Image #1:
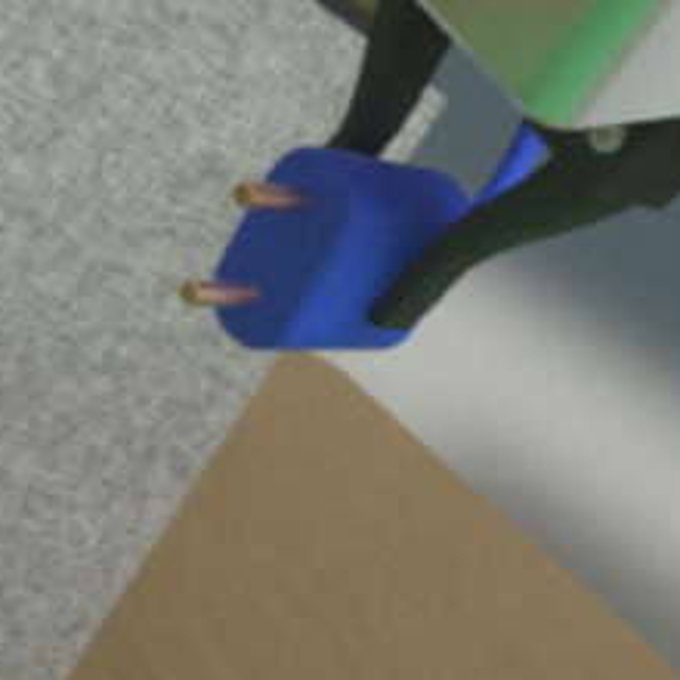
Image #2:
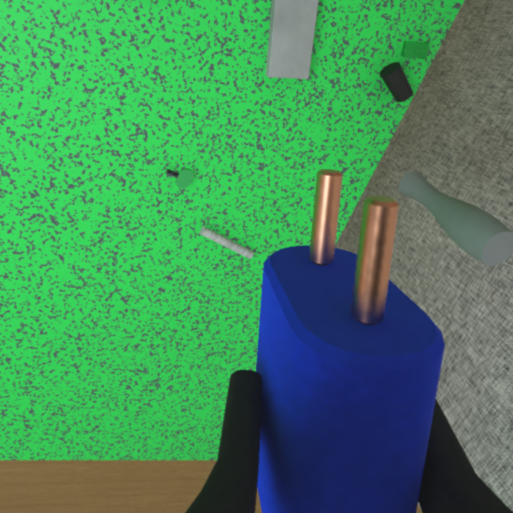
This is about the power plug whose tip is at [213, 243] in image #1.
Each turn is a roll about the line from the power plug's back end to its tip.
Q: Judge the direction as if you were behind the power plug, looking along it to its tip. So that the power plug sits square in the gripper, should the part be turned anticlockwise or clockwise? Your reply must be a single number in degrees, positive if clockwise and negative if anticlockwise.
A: -12.3
